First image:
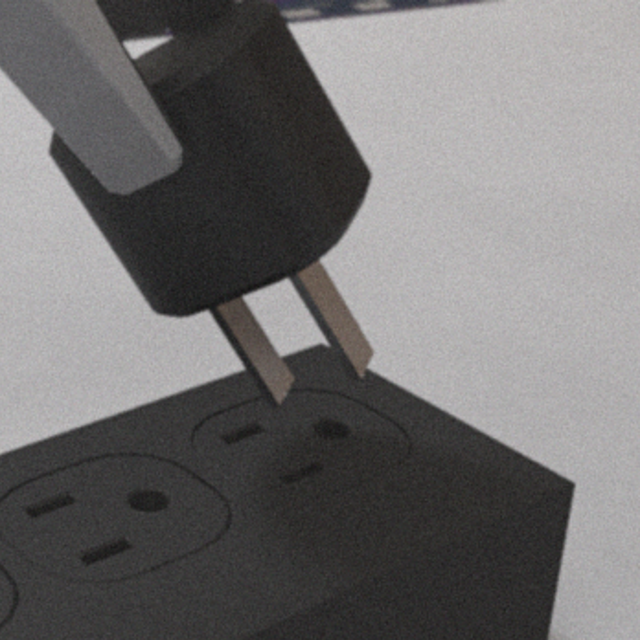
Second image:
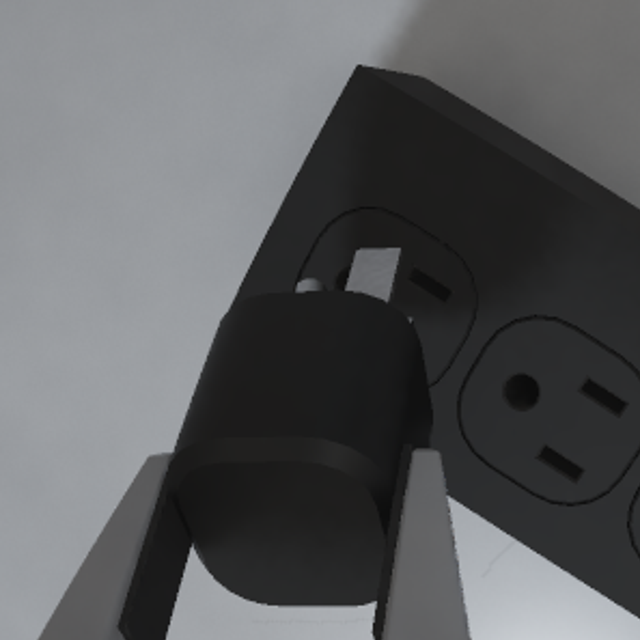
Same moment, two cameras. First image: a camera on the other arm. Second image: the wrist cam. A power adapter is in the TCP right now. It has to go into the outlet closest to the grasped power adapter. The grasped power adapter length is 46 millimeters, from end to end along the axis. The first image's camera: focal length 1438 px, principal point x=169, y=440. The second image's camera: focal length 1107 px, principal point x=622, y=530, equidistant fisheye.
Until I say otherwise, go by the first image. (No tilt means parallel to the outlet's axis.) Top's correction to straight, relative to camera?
2° toward the camera.

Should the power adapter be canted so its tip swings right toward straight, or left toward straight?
Left

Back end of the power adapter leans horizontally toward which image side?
Left

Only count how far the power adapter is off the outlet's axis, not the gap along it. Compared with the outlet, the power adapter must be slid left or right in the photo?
Left

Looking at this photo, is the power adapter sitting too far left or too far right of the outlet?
It's sitting too far right.

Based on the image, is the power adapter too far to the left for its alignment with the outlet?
No

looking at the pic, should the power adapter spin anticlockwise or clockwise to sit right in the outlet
clockwise

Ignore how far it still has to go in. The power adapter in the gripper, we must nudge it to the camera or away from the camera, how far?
Away from the camera, 1 mm.

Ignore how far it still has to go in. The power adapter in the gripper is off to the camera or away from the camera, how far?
To the camera, 1 mm.
